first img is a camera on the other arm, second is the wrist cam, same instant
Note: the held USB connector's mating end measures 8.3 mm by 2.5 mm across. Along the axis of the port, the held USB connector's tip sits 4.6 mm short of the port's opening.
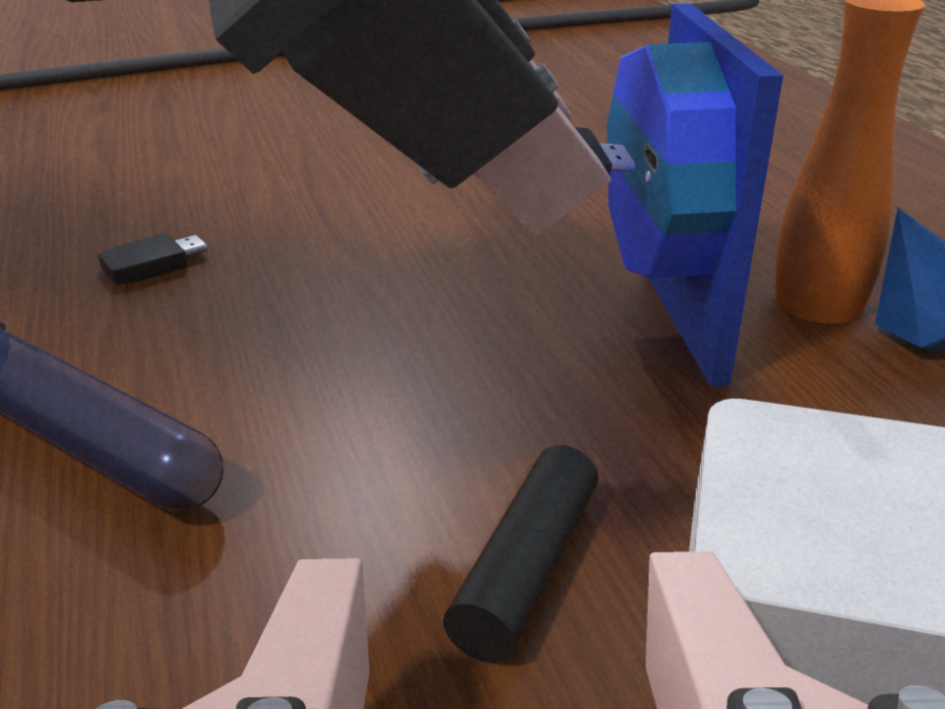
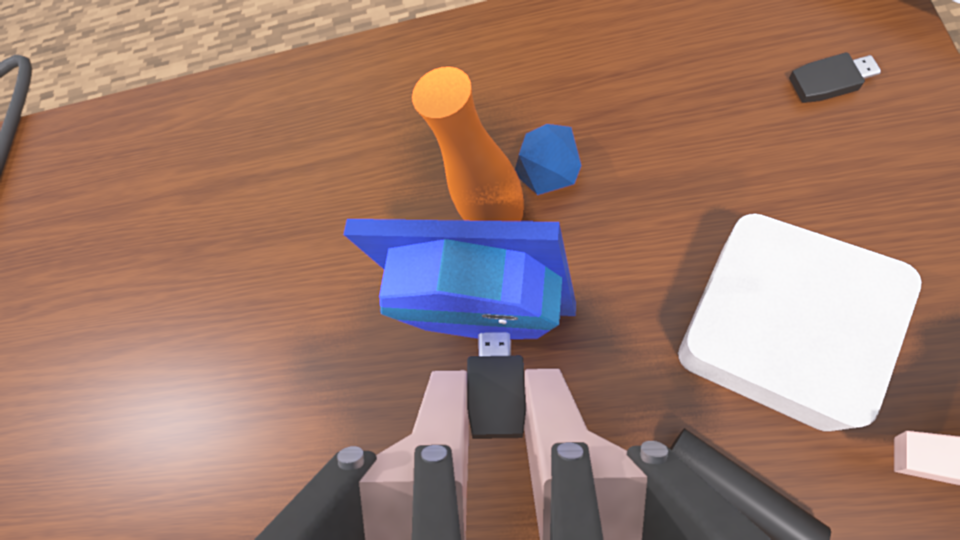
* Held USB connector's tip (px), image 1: (627, 158)
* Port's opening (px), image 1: (650, 157)
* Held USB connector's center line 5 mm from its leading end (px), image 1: (606, 157)
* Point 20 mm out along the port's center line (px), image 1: (555, 162)
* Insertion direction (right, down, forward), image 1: [0.99, -0.07, 0.10]
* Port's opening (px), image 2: (499, 317)
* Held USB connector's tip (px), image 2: (494, 334)
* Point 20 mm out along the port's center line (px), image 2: (491, 393)
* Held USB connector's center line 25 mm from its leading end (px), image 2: (497, 430)
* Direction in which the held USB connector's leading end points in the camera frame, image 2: [-0.01, -0.85, 0.53]
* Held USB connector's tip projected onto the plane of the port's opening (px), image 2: (496, 317)
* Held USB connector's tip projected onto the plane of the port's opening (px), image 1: (649, 157)

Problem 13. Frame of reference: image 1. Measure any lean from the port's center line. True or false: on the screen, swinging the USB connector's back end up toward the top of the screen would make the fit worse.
True

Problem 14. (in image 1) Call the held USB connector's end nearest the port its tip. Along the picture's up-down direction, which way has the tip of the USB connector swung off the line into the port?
Downward

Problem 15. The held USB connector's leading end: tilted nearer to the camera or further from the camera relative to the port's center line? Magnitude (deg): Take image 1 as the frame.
Further, 14°

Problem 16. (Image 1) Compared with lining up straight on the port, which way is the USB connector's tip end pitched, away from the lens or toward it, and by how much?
Away from the lens, 14°

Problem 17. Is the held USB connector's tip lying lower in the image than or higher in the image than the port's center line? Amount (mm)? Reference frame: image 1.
0.0 mm

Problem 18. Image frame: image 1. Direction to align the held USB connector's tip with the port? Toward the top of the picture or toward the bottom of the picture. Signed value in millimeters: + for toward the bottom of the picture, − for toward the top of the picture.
0.0

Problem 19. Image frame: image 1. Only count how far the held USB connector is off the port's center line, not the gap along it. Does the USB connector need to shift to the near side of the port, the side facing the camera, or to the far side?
near

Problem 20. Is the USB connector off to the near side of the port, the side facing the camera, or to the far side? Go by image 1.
far

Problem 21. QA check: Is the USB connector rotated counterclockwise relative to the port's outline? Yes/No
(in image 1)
No
